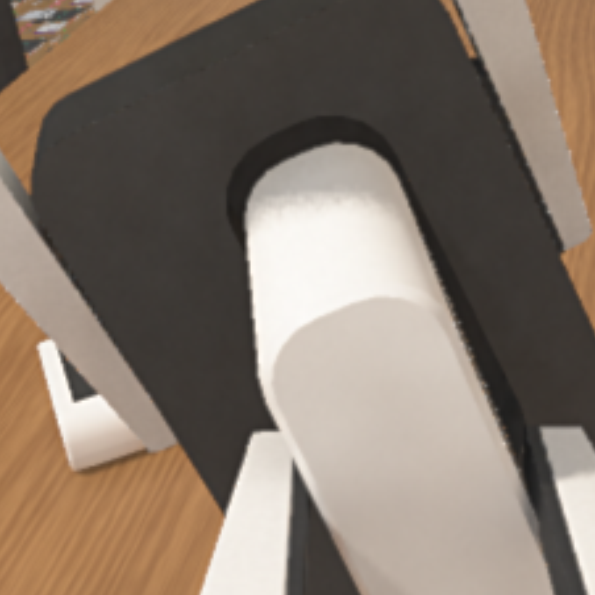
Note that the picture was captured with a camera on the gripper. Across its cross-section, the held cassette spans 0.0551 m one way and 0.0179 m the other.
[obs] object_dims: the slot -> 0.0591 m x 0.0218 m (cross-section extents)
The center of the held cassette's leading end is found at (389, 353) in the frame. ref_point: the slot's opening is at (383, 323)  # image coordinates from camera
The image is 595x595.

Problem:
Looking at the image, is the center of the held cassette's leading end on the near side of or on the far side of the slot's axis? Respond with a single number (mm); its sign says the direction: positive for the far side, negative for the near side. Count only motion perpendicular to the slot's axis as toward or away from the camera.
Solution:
-2.6
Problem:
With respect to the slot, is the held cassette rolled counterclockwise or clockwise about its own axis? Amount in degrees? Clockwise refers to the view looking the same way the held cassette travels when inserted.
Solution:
3.2 degrees clockwise
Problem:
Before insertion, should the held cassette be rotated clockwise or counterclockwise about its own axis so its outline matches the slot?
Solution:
Counterclockwise
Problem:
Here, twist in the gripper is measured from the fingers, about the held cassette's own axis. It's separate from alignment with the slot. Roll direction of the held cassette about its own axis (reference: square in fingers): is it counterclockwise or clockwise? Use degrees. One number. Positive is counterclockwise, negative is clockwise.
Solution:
21.5
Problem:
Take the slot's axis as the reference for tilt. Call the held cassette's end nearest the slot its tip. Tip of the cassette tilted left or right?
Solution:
Right
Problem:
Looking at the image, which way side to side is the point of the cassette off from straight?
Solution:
Right
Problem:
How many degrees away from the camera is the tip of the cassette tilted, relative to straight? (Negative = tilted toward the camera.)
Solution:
2.3°
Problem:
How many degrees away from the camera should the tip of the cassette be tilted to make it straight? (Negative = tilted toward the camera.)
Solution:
-2.3°
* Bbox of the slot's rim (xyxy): [225, 115, 525, 508]
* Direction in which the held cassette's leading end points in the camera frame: [-0.12, -0.31, 0.94]
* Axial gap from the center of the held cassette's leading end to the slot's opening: 11.3 mm
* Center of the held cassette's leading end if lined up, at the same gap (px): (399, 369)
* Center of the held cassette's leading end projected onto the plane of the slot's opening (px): (373, 308)
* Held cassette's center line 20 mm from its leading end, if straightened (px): (422, 448)
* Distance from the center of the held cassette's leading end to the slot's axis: 2.6 mm
